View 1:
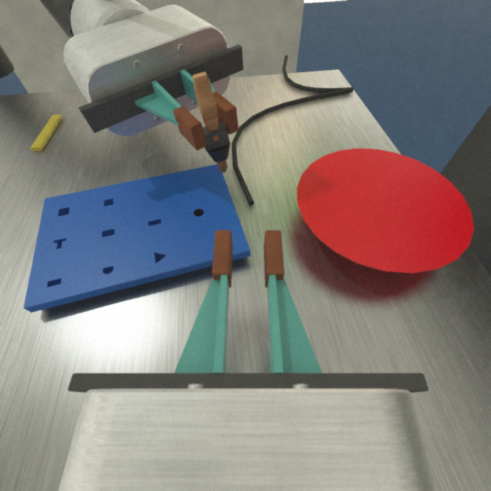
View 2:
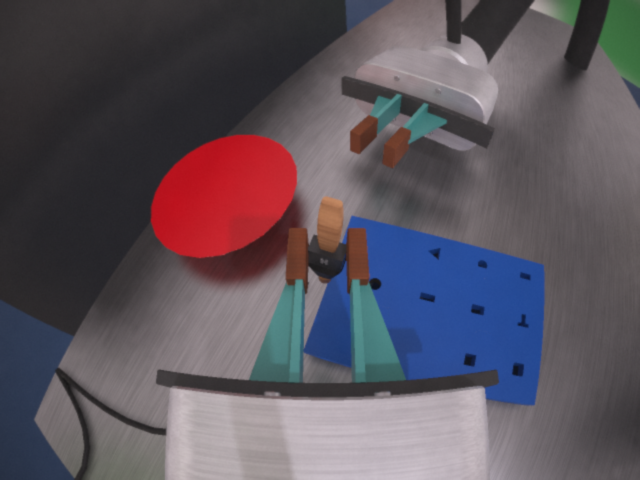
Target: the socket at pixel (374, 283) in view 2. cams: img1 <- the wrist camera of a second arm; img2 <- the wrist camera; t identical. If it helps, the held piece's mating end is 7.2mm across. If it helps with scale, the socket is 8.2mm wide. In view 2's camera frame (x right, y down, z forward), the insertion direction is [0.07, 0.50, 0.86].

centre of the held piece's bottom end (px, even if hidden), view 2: [324, 280]
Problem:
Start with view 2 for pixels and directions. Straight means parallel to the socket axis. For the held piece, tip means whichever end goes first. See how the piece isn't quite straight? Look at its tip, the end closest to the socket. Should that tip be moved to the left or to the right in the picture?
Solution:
Right
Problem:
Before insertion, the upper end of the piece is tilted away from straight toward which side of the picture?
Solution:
Right
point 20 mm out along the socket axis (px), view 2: [377, 270]
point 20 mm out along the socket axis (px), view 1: [194, 194]
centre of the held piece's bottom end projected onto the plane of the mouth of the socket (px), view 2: [327, 294]
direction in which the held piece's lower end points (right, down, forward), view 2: [-0.04, 0.50, 0.87]
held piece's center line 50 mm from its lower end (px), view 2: [329, 232]
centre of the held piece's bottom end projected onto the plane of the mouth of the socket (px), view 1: [226, 192]
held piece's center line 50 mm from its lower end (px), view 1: [208, 109]
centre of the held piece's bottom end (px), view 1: [223, 171]
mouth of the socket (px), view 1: [198, 212]
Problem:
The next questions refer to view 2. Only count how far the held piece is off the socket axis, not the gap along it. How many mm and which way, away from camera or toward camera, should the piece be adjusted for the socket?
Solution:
7.0 mm away from the camera.
